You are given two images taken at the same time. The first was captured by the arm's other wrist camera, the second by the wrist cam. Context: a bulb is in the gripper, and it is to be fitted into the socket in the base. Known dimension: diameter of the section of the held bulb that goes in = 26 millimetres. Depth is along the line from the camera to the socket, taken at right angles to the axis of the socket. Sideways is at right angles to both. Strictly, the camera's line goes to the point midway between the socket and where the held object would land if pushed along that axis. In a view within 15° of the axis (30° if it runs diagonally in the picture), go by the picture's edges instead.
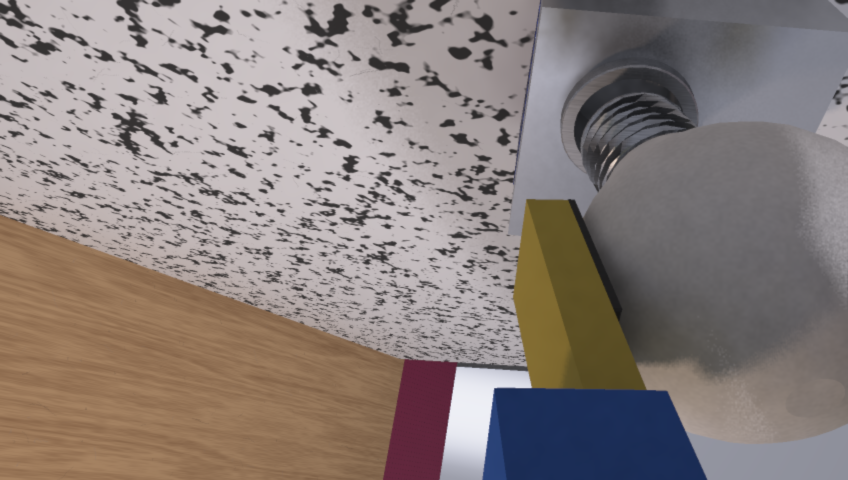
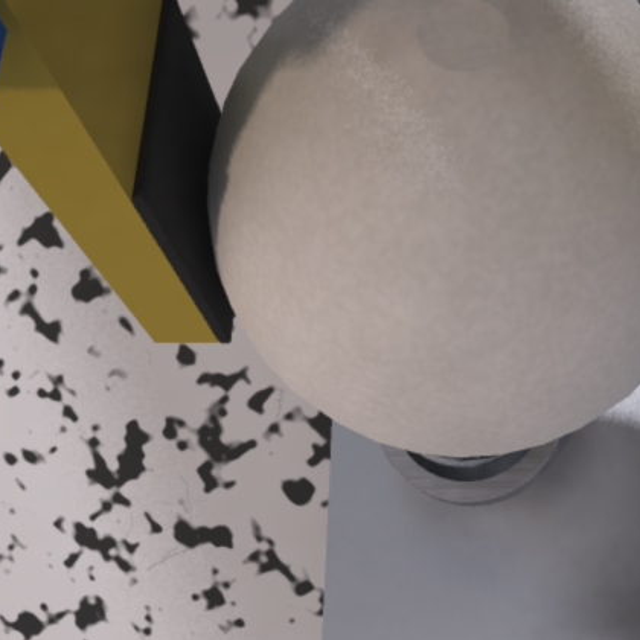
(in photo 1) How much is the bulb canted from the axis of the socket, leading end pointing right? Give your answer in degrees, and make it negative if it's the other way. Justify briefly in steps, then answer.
Leading end at [630, 139]
50 mm back along its center line: [712, 255]
If it were straight, that would be at [653, 271]
The difference has a component of 61.2 px right
At about 6.03 px/mm, that's 61.2 / 6.03 = 10.1 mm
Its rear end leans asin(10.1 / 50) = 12° that way, so its leading end points left
Answer: -12
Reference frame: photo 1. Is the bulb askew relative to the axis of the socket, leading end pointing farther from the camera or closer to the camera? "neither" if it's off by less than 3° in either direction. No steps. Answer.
neither
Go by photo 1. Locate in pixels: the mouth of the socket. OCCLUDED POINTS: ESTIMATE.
[627, 128]
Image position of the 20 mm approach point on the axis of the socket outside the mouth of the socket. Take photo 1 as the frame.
[634, 169]
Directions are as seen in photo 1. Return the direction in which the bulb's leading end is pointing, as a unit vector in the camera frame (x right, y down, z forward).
[0.01, -0.56, 0.83]
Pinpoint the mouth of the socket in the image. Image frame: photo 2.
[468, 404]
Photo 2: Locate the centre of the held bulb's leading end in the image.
[463, 394]
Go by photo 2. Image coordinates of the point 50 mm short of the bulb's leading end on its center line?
[463, 242]
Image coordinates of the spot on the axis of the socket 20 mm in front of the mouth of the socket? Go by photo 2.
[444, 372]
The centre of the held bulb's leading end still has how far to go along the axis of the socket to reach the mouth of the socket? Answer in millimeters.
6.0 mm
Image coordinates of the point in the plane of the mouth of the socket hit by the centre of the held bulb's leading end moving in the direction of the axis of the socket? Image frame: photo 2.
[469, 403]
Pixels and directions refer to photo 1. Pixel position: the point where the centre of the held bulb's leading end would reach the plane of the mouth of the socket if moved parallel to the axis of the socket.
[628, 128]
